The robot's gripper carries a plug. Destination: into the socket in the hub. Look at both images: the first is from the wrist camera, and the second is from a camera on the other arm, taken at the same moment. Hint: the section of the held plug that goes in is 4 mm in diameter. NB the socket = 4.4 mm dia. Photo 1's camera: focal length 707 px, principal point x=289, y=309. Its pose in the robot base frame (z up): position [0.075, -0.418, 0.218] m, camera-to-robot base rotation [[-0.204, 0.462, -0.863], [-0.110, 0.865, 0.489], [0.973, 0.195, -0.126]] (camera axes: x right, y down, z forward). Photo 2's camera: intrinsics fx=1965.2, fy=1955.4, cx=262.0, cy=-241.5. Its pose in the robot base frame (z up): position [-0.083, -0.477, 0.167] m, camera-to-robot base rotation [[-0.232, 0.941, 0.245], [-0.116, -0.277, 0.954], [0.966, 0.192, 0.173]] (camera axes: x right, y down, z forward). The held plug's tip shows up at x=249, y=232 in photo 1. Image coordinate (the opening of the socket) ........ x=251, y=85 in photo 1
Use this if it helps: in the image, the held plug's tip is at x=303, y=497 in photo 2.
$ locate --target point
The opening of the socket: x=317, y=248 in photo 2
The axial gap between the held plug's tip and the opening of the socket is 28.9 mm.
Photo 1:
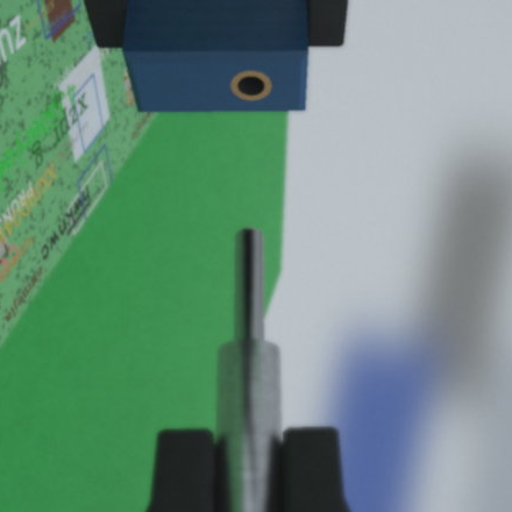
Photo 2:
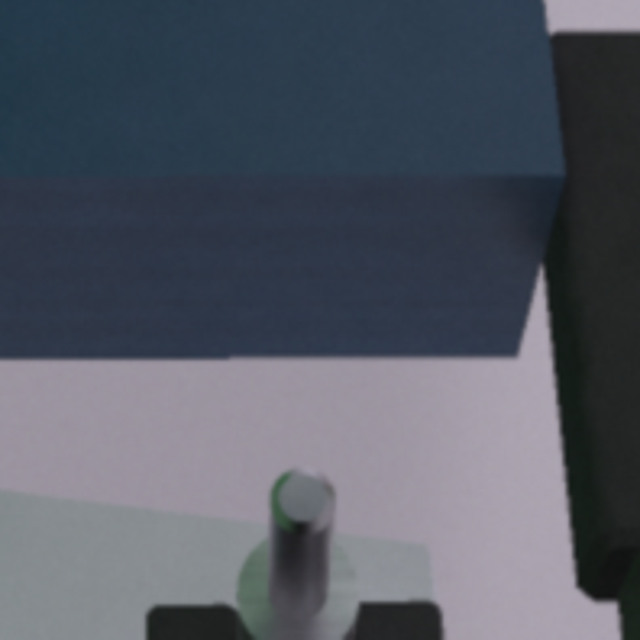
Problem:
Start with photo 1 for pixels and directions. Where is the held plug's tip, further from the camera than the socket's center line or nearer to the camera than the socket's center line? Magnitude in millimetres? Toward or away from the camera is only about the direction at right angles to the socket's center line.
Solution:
2.0 mm nearer

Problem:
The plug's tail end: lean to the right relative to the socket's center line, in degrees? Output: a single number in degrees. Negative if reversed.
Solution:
0

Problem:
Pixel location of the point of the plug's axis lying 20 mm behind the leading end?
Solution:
x=249, y=366

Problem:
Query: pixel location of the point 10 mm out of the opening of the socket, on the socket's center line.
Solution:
x=251, y=135

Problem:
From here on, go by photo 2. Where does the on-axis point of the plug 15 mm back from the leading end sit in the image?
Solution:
x=298, y=577

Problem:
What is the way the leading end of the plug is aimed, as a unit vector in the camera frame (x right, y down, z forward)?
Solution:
[0.00, -0.64, -0.77]

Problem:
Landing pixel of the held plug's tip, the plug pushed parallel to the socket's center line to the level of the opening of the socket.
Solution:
x=314, y=287

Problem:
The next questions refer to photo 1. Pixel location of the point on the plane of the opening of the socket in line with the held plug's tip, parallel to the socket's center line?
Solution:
x=249, y=76
